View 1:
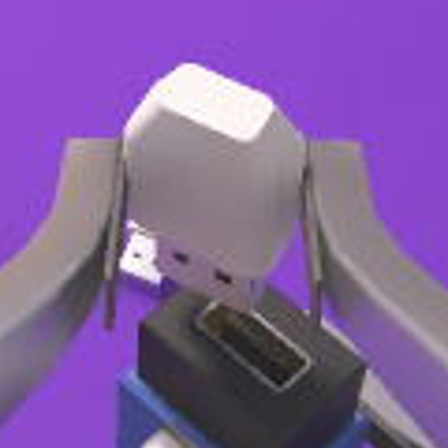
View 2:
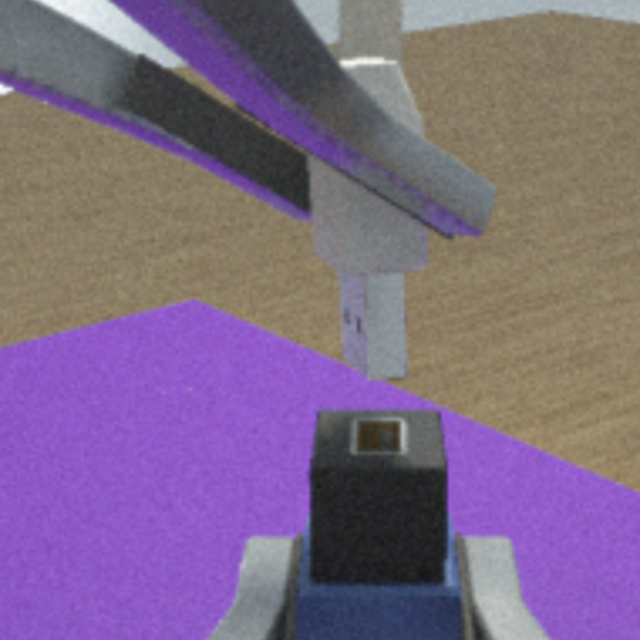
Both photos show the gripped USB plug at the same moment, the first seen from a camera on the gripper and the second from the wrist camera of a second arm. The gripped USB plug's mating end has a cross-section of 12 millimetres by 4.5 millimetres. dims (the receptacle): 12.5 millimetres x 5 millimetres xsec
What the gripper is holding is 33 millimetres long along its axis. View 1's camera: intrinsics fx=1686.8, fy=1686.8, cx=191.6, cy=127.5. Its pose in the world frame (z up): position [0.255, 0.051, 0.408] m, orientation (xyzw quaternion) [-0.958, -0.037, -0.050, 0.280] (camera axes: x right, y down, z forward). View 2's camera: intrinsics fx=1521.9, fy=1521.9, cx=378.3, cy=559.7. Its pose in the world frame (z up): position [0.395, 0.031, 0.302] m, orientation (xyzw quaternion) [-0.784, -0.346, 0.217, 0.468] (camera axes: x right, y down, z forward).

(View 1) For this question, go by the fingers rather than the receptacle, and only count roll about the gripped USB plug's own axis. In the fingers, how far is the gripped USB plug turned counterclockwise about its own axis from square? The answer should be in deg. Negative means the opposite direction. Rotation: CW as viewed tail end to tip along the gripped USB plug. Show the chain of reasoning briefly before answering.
Across its tip, its midline runs from x=164, y=256 to x=258, y=301
Square in the fingers, that would run from x=157, y=278 to x=264, y=279
So it's rolled about 28° clockwise
Answer: -28
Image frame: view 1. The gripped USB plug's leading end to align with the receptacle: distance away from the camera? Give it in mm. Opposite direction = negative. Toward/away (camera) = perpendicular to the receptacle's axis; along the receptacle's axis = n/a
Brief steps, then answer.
View 1: tip at x=210, y=279, receptacle at x=253, y=341
View 2: tip at x=374, y=368, receptacle at x=378, y=436
Let g be the gap along the axis, d the offset away from view 1's camera, and s the offset to the right in view 1
s ≈ -5.7 mm
In view 1 it looks 6.1 mm out along the axis: 0.51 g + 0.86 d + 0.02 s = 6.1
In view 2 it looks 7.7 mm out along the axis: 0.96 g + 0.17 d - 0.24 s = 7.7
Solving: g = 5.9 mm, d = 3.7 mm
Answer: -3.7
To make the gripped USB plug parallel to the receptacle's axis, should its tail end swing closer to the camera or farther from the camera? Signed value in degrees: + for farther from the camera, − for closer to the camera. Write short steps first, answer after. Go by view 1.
If it were straight, the gripped USB plug would be seen about 32° from end-on
It's seen about 31° from end-on
Its tail end leans 32 - 31 = 1° closer to the camera, so its tip points farther from the camera
Answer: 1
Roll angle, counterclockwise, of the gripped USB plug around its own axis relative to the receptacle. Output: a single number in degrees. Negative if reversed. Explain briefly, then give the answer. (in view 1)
Across its tip, its midline runs from x=164, y=256 to x=258, y=301
Matched to the receptacle, that would run from x=172, y=247 to x=250, y=311
So it's rolled about 15° counterclockwise
Answer: 15
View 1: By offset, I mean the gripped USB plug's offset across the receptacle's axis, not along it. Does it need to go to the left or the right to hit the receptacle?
right
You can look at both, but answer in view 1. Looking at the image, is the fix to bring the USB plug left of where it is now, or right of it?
The fix is to bring it right.
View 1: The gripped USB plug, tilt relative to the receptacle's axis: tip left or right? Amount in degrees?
2° right
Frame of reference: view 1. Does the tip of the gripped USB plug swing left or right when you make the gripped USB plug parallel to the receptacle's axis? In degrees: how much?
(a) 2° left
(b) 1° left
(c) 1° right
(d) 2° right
a
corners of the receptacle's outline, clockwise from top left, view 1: x=198, y=320, x=228, y=294, x=308, y=362, x=279, y=389
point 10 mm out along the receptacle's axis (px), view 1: x=260, y=294
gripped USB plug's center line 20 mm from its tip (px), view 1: x=213, y=178
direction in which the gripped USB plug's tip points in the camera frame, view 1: [-0.01, 0.59, 0.81]
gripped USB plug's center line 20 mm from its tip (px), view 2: x=365, y=188
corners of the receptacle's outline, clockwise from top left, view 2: x=357, y=420, x=400, y=420, x=401, y=454, x=355, y=454
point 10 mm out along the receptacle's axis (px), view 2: x=378, y=348
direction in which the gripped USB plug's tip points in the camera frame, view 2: [0.05, 0.93, 0.36]
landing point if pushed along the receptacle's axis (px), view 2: x=374, y=419
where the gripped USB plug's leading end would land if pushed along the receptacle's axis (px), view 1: x=207, y=307
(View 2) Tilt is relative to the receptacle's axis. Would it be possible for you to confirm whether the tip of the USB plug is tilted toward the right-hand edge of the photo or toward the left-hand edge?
It is tilted toward the right-hand edge.
